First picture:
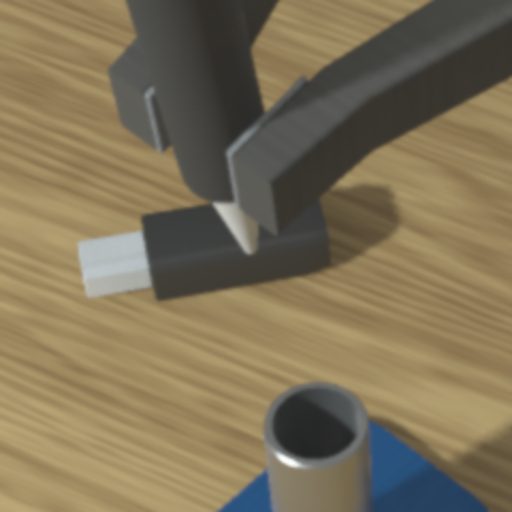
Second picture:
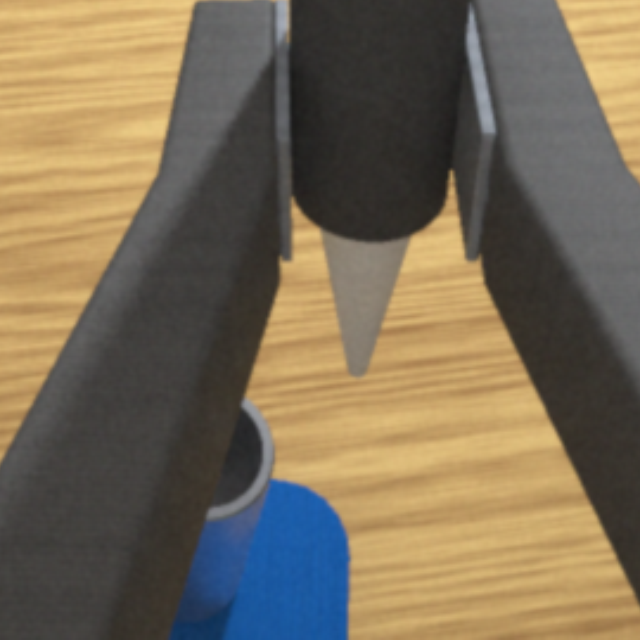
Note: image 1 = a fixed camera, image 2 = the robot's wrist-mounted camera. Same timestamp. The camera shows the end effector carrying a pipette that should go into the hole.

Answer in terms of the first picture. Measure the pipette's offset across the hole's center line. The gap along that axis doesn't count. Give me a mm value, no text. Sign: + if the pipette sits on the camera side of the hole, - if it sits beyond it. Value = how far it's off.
-13
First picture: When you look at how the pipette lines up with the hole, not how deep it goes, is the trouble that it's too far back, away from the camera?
Yes
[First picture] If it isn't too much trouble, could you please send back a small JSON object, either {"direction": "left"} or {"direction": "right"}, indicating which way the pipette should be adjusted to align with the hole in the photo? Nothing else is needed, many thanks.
{"direction": "right"}
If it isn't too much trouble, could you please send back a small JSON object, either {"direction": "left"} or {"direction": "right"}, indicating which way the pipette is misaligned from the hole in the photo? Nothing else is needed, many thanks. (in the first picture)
{"direction": "left"}
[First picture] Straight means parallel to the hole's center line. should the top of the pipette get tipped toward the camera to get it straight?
no
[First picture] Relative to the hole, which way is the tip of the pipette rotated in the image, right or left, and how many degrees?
Right, 4 degrees
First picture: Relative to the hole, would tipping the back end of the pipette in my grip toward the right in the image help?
Yes
